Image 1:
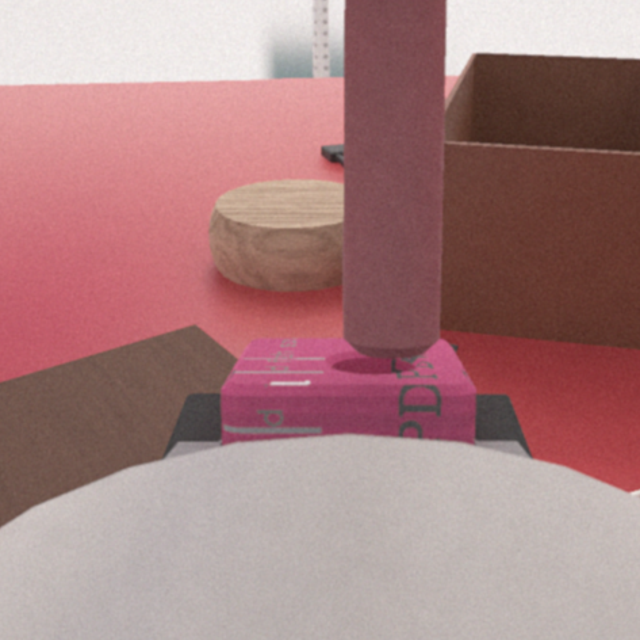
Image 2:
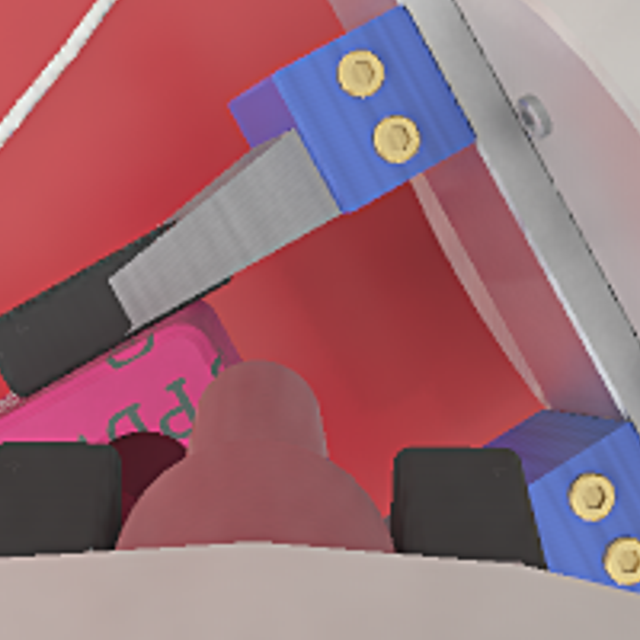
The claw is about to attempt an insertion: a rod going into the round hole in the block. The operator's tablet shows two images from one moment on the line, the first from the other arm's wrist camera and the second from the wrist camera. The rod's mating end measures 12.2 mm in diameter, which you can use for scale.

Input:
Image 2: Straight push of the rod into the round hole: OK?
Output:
No. Shift the rod 11.5 mm left and 8.3 mm toward the bottom of the picture. Then push it straight in.
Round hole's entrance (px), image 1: [373, 361]
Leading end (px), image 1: [390, 350]
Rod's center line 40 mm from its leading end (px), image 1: [395, 21]
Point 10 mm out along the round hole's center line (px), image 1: [374, 294]
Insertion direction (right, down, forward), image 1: [-0.01, 0.99, 0.16]
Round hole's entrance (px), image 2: [143, 494]
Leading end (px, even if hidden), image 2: [258, 419]
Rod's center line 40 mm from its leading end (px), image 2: [256, 511]
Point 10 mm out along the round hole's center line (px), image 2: [136, 516]
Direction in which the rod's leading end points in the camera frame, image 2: [-0.03, -0.03, 1.00]
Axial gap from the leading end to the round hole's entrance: 5.1 mm
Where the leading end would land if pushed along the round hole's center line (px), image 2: [258, 411]
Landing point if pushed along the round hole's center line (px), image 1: [390, 389]
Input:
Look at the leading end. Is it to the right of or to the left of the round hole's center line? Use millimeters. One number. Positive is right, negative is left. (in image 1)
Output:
2.4
